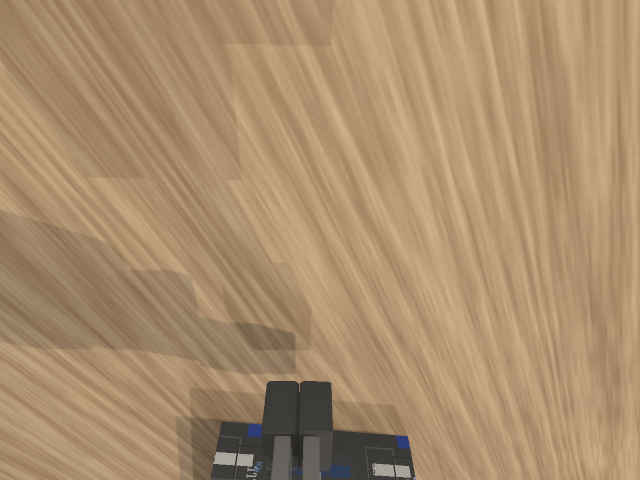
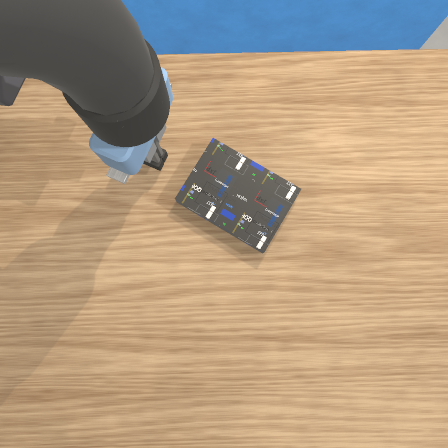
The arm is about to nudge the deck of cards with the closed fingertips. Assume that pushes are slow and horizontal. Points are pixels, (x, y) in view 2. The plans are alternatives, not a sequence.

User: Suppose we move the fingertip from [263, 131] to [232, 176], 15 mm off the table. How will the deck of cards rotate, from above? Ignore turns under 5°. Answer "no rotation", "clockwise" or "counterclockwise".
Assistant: counterclockwise

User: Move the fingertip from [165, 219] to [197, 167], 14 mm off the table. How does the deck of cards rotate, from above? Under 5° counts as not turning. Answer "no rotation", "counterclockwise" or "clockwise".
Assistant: clockwise

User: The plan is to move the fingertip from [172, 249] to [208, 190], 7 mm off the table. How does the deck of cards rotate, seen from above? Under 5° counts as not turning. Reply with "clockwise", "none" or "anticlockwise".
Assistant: clockwise

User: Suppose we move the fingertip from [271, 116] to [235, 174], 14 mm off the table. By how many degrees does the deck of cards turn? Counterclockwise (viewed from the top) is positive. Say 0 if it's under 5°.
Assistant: 12

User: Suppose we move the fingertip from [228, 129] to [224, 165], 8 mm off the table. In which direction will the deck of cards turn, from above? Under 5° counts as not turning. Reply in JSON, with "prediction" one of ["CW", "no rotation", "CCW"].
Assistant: {"prediction": "CCW"}

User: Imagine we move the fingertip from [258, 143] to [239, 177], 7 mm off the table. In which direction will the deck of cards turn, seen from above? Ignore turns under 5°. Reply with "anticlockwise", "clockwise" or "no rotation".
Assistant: anticlockwise

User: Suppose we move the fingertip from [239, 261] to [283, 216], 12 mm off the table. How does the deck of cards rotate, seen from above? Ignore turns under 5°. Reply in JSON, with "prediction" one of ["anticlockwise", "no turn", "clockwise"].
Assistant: {"prediction": "anticlockwise"}

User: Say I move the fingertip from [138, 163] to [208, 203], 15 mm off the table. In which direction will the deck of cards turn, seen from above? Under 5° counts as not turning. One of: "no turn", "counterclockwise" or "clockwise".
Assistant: counterclockwise
